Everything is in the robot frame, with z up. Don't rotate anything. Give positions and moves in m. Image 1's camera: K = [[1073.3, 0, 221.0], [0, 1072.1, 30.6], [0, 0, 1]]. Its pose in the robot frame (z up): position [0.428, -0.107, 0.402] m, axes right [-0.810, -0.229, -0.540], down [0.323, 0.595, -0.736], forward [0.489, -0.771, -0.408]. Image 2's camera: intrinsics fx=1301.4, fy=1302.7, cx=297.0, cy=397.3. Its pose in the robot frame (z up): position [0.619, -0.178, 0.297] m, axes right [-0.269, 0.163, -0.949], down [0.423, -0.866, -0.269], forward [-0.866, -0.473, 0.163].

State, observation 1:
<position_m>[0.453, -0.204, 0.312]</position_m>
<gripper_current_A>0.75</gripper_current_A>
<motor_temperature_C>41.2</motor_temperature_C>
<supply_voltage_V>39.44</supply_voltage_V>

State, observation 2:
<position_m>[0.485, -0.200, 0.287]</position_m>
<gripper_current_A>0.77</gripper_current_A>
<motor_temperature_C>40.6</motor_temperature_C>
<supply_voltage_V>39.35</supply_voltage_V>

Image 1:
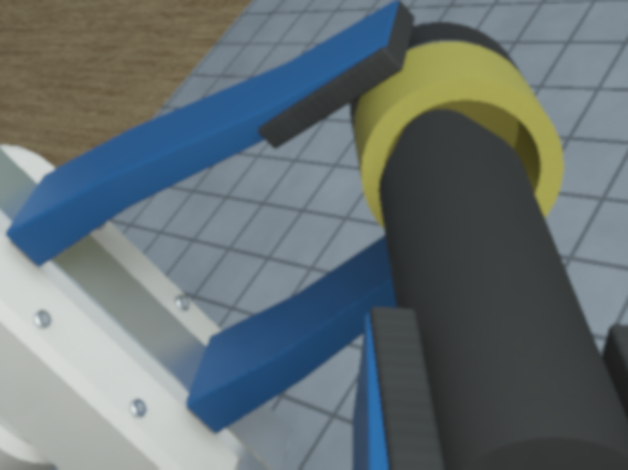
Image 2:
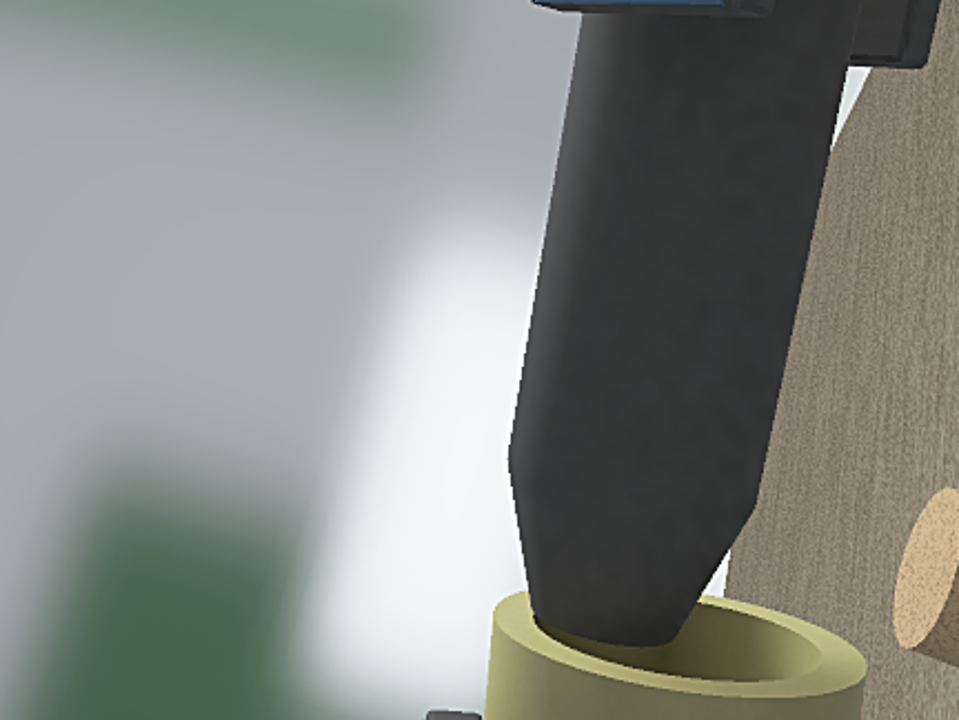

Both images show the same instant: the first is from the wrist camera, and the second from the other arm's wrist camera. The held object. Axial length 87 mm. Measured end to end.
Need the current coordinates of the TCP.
[0.485, -0.200, 0.287]
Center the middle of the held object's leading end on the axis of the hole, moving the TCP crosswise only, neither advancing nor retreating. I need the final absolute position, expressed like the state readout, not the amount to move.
[0.484, -0.199, 0.280]
